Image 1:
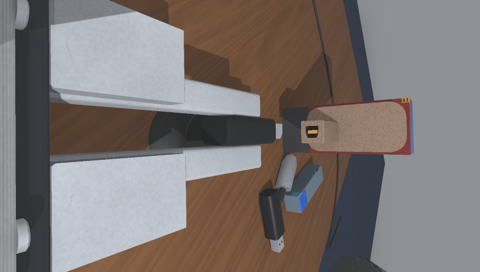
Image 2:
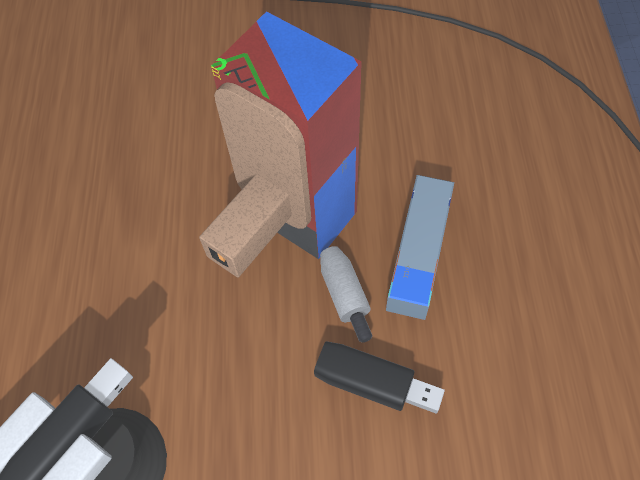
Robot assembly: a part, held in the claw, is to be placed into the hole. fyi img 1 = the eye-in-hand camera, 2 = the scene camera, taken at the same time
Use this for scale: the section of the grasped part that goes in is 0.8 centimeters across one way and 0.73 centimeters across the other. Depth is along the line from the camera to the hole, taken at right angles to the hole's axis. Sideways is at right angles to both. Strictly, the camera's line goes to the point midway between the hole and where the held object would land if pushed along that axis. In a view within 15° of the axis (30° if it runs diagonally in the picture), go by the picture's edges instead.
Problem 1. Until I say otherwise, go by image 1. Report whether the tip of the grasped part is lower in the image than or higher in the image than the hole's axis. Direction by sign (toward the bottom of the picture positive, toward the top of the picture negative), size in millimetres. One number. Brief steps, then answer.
Leading end at [275, 131], hole at [311, 131]
Gap along the axis ≈ 48.1 mm
Pushed straight in, it lands at [311, 132]
Its miss has a component of 0.3 px toward the bottom of the picture
Scale that way ≈ 1.53 px/mm
Offset = 0.3 / 1.53 = 0.2 mm
Final answer: 0.2
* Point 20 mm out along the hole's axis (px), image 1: [299, 131]
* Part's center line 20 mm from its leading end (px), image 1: [253, 131]
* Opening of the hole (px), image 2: [218, 258]
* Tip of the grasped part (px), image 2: [122, 368]
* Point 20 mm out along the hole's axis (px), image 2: [180, 301]
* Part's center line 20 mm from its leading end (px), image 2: [78, 418]
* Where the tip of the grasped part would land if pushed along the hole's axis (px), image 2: [219, 258]
